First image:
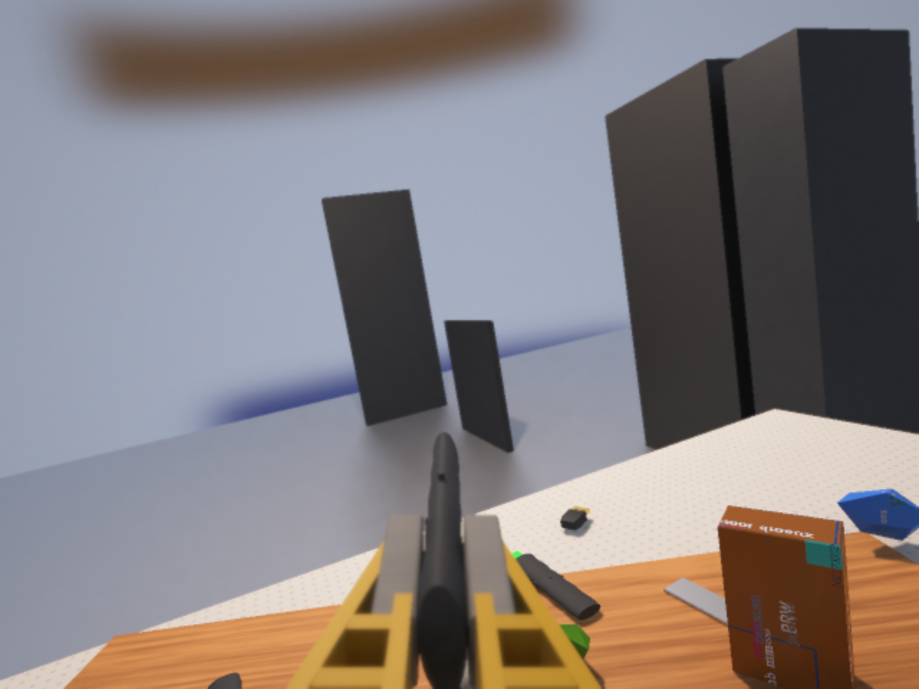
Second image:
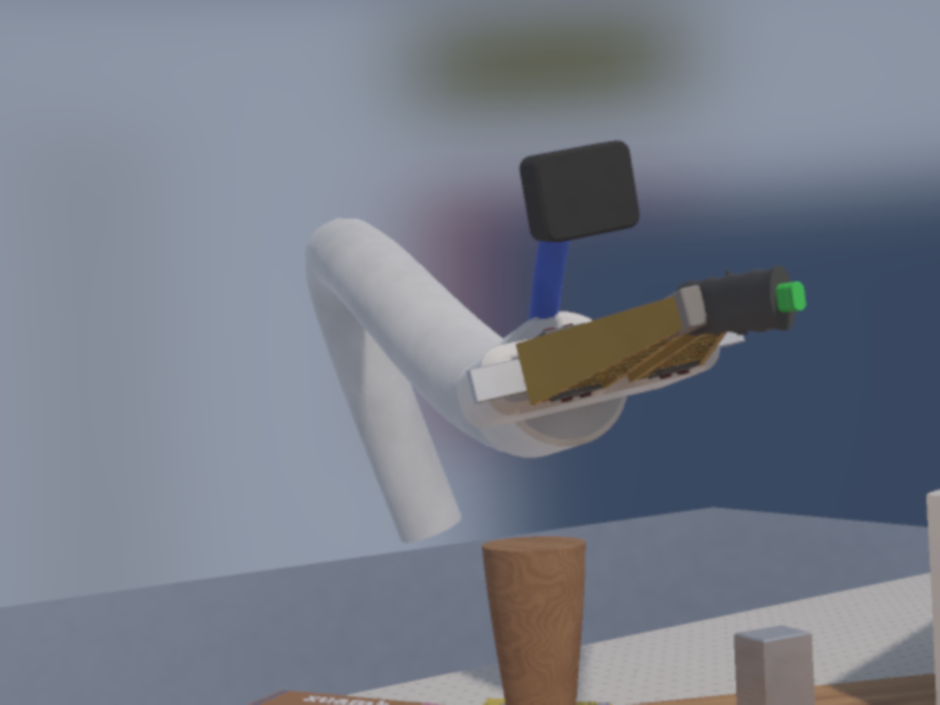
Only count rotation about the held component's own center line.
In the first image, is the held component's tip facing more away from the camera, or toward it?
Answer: Away
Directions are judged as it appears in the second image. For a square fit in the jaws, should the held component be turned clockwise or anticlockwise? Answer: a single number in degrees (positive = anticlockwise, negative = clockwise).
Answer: 4
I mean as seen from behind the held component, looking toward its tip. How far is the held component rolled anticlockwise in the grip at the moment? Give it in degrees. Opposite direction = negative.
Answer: 4
